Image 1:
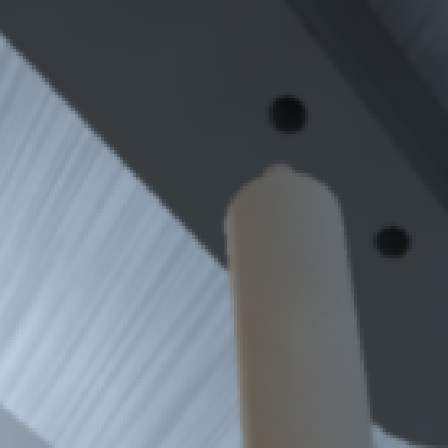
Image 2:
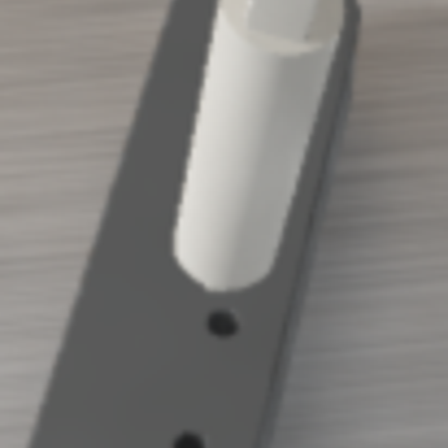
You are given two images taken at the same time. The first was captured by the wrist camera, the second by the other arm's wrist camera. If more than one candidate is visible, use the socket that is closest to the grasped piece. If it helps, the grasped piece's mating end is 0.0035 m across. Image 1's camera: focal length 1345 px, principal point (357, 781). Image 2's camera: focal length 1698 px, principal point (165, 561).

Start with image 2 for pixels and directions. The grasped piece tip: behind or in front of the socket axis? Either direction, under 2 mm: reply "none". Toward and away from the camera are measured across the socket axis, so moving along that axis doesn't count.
none
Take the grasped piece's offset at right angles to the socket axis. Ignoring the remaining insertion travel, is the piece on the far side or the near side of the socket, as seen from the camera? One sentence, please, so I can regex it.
It is on the near side.
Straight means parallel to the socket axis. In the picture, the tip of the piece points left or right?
left
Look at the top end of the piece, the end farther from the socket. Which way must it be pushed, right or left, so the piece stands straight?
Left
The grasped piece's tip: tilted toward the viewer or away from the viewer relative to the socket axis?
away
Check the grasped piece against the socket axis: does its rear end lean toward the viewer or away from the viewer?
toward
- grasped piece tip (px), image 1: (279, 179)
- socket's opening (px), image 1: (288, 115)
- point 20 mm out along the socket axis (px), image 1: (266, 245)
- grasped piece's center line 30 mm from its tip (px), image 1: (303, 399)
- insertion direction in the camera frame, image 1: [0.07, -0.85, 0.52]
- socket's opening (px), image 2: (223, 322)
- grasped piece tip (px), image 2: (217, 279)
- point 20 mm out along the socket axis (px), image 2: (227, 205)
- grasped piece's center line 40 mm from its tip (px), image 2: (273, 42)
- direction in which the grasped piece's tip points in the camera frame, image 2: [-0.10, 0.38, 0.92]
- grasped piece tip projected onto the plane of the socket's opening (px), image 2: (215, 327)
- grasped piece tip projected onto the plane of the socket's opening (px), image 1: (288, 125)
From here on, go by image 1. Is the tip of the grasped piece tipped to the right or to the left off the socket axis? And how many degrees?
left, 10°
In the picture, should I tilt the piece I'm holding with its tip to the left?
No
